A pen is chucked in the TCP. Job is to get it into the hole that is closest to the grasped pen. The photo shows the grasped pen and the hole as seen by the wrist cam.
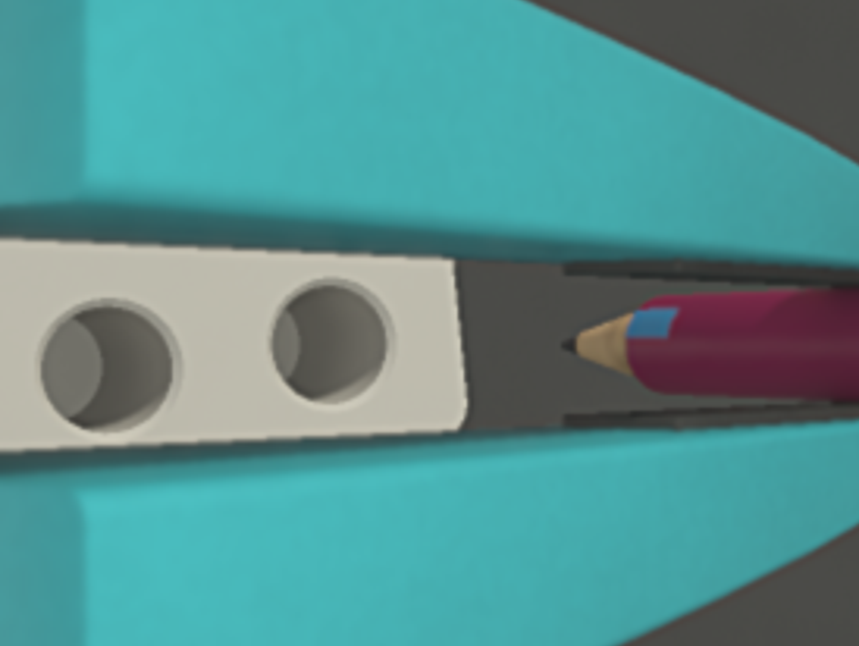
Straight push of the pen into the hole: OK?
Yes. It's lined up and straight, so guide it straight in.

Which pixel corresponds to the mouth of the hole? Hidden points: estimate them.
(333, 344)

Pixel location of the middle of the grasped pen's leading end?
(564, 344)

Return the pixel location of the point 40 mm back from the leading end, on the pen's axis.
(791, 344)

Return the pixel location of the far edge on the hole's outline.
(389, 344)

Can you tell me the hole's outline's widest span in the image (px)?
119 px

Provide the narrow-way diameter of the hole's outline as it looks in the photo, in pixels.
115 px

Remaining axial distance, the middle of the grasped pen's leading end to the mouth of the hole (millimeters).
60 mm

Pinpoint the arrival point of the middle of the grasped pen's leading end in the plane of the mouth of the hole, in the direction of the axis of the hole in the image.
(341, 344)

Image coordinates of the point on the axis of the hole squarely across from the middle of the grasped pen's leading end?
(554, 344)
